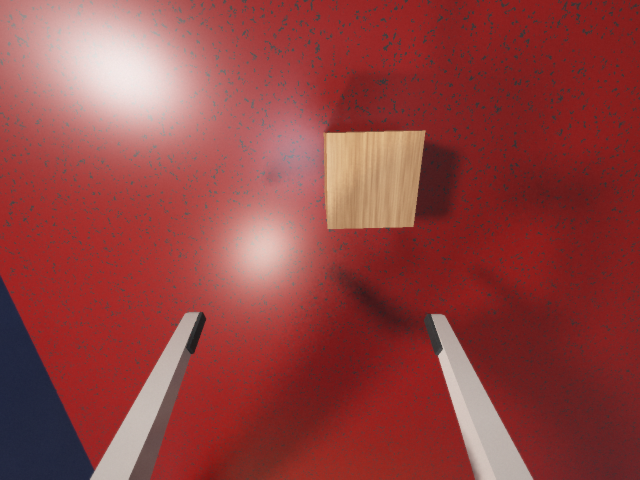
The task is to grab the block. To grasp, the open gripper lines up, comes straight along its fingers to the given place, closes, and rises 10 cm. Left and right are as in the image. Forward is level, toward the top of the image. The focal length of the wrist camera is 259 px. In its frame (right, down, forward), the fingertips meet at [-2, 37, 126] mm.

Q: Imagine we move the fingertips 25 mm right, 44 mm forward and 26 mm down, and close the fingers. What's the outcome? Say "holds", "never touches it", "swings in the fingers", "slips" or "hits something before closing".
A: never touches it

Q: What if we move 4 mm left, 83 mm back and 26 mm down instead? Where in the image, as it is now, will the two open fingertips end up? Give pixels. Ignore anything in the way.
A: [234, 386] and [387, 386]

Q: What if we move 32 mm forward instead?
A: [192, 254] and [436, 257]

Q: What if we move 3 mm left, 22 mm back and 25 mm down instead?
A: [223, 317] and [399, 319]
